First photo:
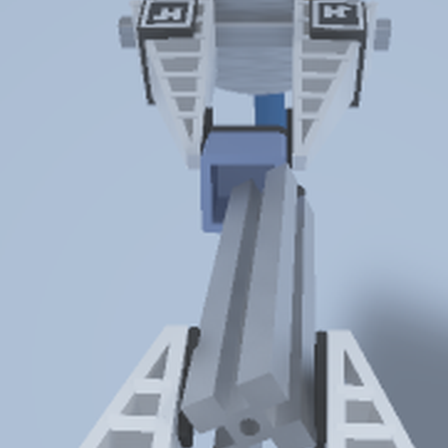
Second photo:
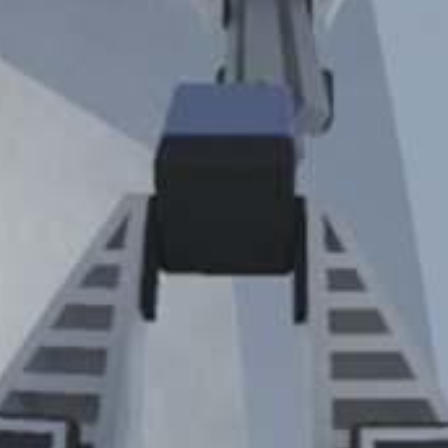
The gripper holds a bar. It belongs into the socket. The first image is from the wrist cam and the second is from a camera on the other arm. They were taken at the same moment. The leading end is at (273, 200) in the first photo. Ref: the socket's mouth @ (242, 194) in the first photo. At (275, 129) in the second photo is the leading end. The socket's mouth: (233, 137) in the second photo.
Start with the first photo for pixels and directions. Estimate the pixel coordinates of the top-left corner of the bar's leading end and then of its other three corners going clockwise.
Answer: (232, 187), (287, 162), (314, 213), (260, 237)

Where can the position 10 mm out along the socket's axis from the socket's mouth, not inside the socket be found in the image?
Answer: (240, 208)

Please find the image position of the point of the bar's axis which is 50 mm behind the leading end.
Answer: (262, 298)

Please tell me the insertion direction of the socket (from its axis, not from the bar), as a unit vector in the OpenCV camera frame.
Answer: [-0.01, -0.53, 0.85]

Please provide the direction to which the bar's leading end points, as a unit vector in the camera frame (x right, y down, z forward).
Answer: [0.02, -0.56, 0.83]

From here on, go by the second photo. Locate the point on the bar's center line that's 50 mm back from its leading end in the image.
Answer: (268, 37)

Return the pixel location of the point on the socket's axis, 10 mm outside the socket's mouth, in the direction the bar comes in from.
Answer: (235, 115)

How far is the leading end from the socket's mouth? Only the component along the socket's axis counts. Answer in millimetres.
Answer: 2 mm

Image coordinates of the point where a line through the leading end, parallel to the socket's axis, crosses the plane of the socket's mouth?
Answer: (275, 134)

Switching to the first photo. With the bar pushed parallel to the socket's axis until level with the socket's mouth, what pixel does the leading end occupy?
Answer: (273, 197)

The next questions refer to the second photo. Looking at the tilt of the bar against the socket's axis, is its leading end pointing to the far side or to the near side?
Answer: Far side

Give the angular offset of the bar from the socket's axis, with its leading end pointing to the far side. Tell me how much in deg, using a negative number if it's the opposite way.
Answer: +2

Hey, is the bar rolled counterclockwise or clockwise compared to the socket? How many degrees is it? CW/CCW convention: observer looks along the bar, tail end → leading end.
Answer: Counterclockwise, 28°

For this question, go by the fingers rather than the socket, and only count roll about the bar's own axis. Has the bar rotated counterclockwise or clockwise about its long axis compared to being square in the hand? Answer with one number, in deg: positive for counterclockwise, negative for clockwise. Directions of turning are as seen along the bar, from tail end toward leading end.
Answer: +28

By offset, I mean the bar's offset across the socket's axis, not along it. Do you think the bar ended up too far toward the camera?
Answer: Yes

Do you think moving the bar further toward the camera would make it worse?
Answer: Yes

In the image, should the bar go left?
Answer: Yes

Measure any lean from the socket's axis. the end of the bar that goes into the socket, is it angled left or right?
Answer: right

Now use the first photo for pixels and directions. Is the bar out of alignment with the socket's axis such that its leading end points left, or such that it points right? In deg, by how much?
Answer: Right, 1°
